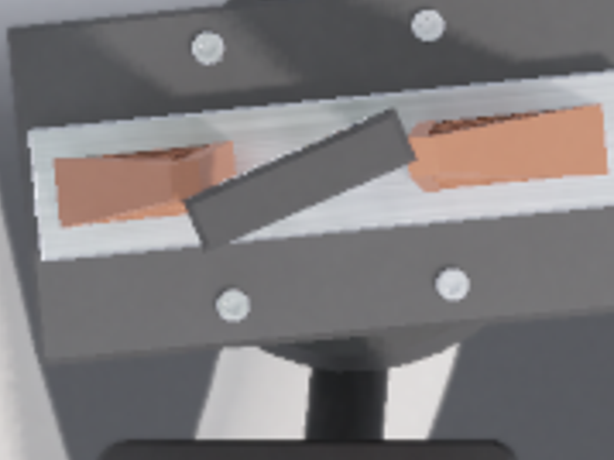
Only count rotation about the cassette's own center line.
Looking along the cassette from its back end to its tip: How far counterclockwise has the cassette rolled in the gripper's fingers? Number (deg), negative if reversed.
-18
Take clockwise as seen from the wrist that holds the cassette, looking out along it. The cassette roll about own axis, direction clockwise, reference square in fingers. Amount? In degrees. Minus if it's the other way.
18
